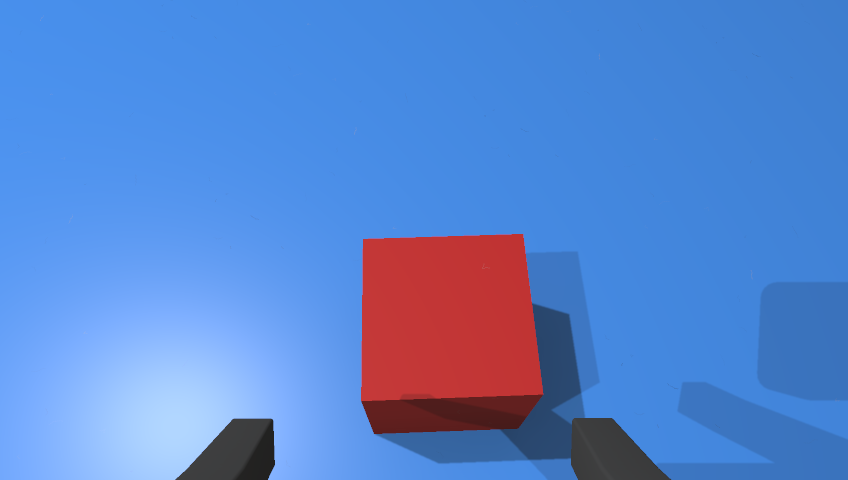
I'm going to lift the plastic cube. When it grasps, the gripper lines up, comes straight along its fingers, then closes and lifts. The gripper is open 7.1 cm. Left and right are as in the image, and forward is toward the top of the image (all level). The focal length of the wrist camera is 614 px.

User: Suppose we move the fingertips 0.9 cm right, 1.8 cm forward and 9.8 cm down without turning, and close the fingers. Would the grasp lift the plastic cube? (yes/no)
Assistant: no
